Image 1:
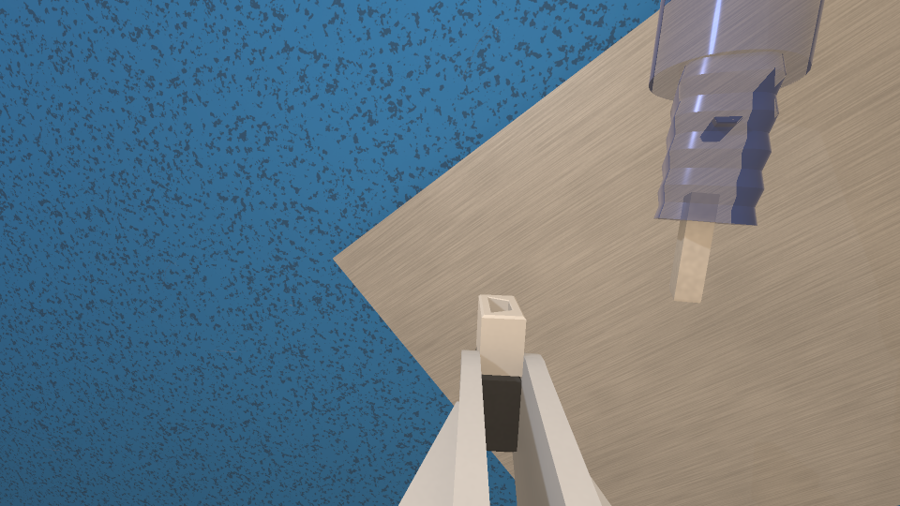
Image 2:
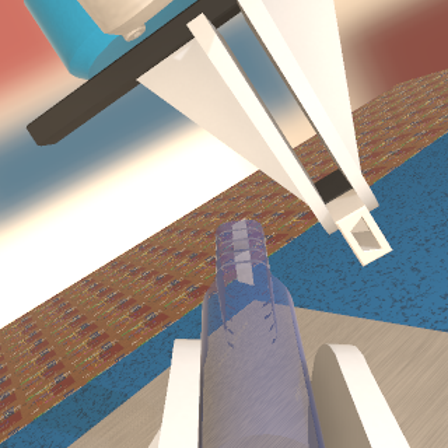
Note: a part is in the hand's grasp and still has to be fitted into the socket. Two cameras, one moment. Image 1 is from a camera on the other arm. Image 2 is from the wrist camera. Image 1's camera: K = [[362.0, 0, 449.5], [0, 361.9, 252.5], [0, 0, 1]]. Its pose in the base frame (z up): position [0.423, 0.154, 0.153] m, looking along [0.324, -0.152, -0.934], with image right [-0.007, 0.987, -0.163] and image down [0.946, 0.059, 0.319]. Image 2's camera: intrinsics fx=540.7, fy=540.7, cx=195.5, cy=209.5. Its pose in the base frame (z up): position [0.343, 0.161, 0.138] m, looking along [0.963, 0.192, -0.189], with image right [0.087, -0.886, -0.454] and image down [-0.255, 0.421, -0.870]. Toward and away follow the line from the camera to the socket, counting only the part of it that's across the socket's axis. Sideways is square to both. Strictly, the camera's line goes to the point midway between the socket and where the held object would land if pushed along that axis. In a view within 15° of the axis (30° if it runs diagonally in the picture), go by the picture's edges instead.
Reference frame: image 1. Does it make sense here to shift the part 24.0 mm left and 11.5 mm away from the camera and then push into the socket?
Not yet. Swing the part's rear end 2.5° towards the camera, pivoting on its tip. Roll it 25.3° counterclockwise, as seen from its rear end. Then make that move, and slide it straight in.
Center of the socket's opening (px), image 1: (500, 304)
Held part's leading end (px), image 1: (684, 296)
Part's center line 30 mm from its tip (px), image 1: (730, 22)
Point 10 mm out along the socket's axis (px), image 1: (503, 246)
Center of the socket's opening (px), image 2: (364, 237)
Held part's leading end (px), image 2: (240, 234)
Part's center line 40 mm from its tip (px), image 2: (255, 390)
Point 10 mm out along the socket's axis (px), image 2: (379, 261)
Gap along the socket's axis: 7.5 mm
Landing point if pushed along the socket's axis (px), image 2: (238, 218)
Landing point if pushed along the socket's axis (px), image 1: (675, 356)
